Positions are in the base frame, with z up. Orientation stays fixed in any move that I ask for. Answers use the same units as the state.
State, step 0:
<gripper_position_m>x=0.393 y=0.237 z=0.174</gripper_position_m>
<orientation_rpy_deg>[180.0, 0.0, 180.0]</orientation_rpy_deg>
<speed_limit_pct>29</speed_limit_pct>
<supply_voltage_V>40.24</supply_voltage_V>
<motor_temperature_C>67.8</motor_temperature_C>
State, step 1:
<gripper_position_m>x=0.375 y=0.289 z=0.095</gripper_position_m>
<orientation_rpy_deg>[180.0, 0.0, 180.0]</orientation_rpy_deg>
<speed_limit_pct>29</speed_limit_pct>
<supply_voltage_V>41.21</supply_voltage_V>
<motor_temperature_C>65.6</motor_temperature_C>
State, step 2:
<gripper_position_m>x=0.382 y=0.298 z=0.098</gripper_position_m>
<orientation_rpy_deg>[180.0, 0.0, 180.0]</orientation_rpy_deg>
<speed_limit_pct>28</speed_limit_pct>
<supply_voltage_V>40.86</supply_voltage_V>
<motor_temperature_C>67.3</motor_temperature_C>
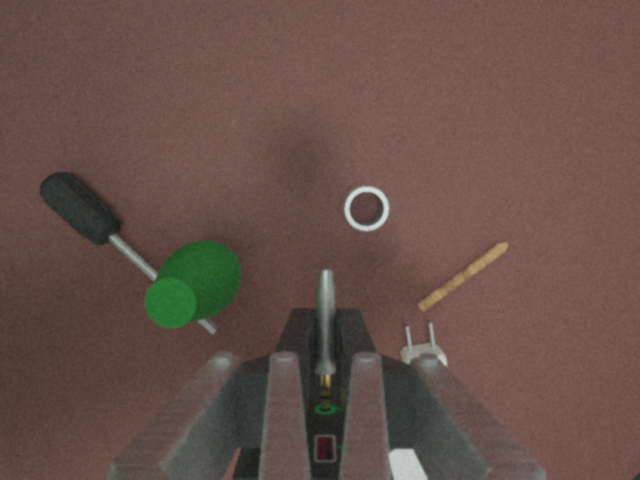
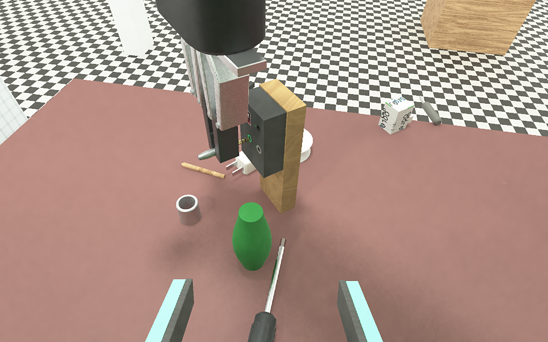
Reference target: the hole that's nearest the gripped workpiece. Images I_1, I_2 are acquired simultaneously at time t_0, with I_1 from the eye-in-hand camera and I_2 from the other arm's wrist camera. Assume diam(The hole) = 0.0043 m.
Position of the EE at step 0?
x=0.393 y=0.237 z=0.174

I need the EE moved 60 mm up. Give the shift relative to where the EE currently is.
x=0.000 y=0.000 z=0.060
